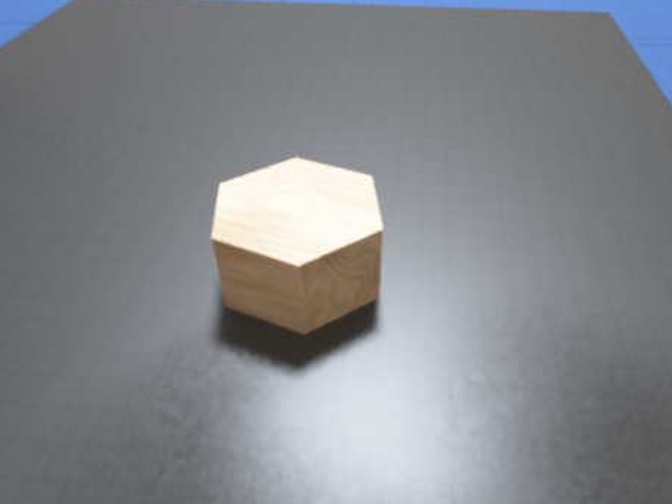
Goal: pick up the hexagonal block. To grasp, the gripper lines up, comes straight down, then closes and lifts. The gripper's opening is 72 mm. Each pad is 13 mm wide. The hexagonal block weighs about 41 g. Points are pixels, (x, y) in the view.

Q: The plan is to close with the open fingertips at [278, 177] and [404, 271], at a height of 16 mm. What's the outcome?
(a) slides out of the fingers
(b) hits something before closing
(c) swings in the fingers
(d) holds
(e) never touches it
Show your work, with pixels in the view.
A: Way in: clear.
The fingers overlap it by 13 mm from their tips.
Width at the pads: 51 mm
Once gripped, the pads press on it head-on.
Weight: about 41 g
Center of mass: [300, 240], 16 mm horizontally from the middle of where it's gripped
The pads can hold that.
Answer: d
